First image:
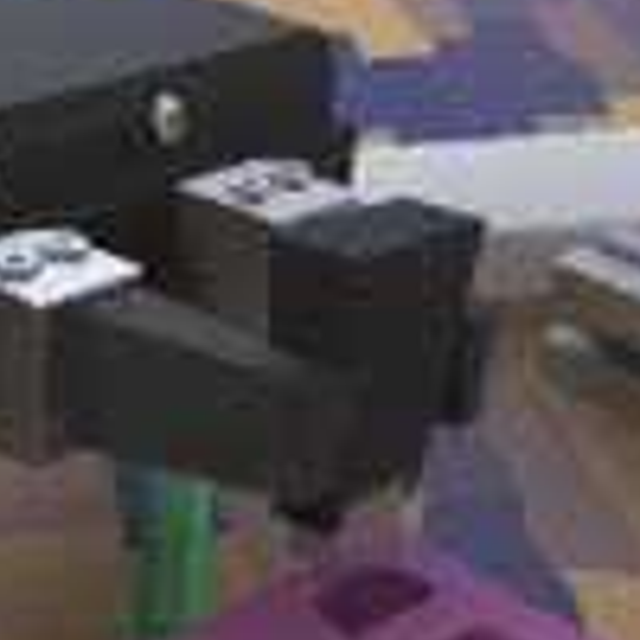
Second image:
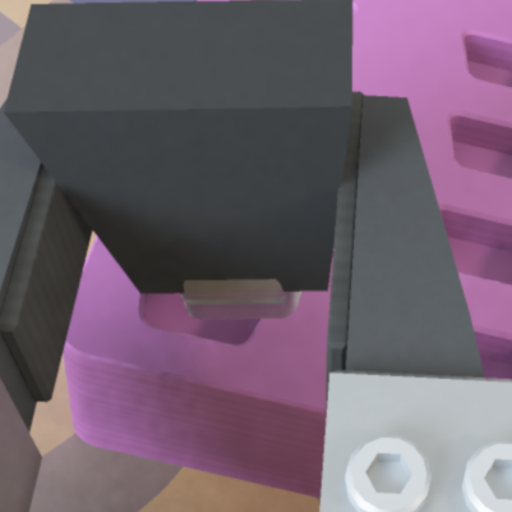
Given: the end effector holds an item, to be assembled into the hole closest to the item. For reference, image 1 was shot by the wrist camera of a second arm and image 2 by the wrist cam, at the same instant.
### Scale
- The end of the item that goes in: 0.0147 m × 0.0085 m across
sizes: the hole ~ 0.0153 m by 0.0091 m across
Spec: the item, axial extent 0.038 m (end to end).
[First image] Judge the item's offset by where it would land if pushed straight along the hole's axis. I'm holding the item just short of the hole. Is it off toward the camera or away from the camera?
It's off toward the camera.
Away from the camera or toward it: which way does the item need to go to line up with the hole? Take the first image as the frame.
away
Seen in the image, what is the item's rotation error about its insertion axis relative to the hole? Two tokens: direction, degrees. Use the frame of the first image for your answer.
anticlockwise 10
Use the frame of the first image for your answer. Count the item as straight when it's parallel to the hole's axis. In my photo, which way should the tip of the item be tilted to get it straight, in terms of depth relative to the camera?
Away from the camera
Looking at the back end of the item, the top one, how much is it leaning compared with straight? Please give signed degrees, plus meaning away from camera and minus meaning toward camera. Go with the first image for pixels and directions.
+11°
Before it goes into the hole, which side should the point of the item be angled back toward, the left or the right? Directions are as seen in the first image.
It should be angled back toward the right.
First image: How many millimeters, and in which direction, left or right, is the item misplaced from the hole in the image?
4 mm, left
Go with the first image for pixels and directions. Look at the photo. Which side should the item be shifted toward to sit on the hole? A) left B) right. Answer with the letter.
B
